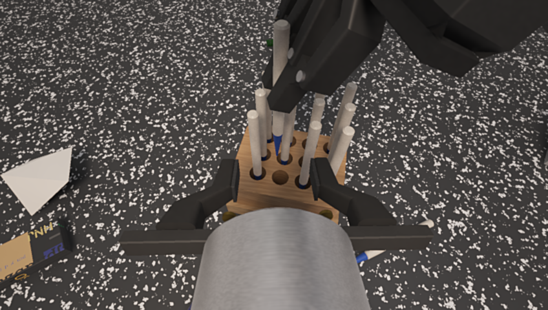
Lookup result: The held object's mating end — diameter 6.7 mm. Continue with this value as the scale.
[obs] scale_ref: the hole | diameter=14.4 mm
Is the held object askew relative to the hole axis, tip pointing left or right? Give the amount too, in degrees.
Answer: 0°

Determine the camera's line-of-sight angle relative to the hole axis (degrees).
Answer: 28°

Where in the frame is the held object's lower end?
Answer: (276, 155)

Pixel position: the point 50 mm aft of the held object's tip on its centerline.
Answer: (278, 108)

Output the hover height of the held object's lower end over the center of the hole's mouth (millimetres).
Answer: 31.4 mm

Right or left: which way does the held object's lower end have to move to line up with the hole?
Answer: right

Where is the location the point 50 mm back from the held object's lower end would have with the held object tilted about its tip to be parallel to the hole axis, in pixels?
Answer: (278, 108)

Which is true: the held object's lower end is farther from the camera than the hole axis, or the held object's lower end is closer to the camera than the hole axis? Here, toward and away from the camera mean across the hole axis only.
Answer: farther

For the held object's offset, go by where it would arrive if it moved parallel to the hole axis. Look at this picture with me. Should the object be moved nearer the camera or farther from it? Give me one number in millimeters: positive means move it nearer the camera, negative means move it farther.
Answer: +1.5 mm

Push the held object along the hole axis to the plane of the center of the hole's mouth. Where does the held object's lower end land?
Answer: (276, 175)

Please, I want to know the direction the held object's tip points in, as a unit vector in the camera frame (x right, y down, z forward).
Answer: [-0.01, 0.55, 0.84]

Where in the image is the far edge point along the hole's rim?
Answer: (280, 169)

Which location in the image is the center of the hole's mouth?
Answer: (280, 177)
